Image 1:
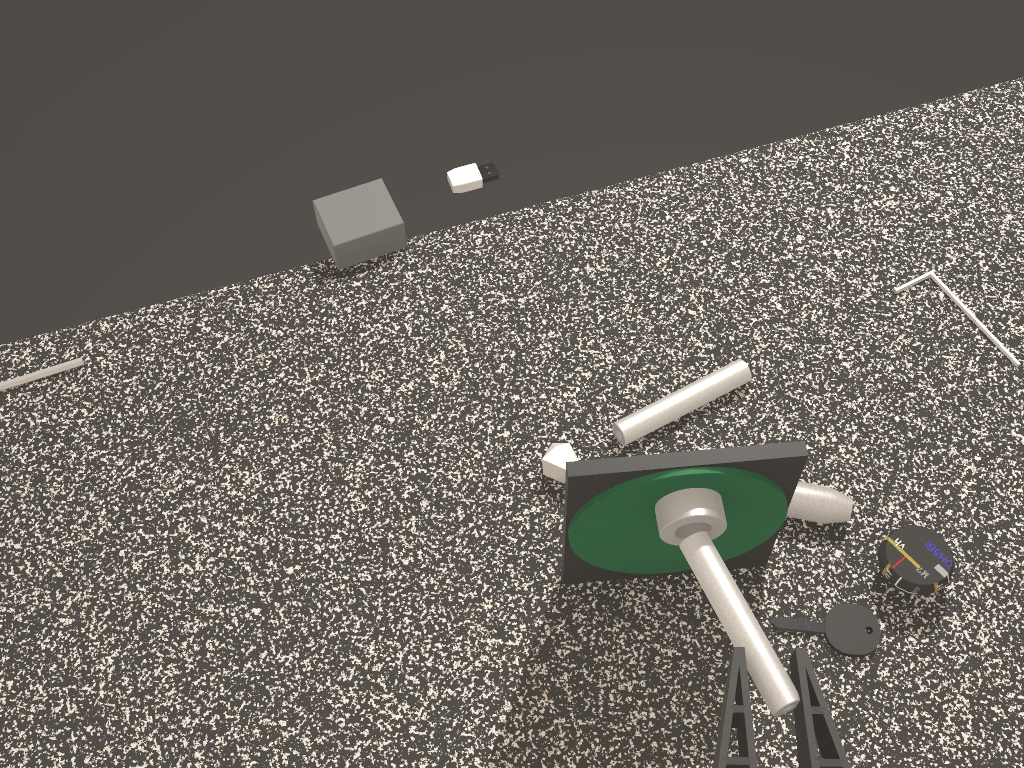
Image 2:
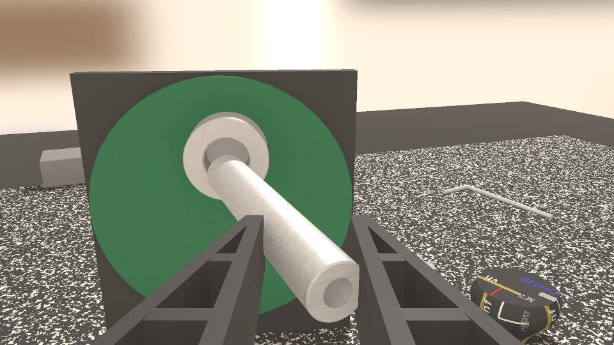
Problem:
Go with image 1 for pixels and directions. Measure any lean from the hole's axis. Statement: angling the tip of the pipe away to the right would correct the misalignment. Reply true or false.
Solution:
true

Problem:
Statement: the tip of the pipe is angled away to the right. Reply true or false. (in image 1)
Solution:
false

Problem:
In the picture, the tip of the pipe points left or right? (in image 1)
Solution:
left

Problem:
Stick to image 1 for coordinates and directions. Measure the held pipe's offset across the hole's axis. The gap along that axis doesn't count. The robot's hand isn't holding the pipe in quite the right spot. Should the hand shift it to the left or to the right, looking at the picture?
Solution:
It should shift it to the right.

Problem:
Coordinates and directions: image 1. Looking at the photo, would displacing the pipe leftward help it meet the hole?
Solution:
No

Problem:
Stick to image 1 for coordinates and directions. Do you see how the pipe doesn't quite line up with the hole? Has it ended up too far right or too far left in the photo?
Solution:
It's ended up too far left.

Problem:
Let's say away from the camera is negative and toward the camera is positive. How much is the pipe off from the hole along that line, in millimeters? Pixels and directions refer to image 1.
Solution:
-4.3 mm

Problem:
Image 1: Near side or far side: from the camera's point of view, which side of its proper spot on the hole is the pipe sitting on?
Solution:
Far side

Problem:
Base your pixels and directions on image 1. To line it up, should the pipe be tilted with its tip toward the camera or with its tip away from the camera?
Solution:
Tilt it 4° with its tip away from the camera.

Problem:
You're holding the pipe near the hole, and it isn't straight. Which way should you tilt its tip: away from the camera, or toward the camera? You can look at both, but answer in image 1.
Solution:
away
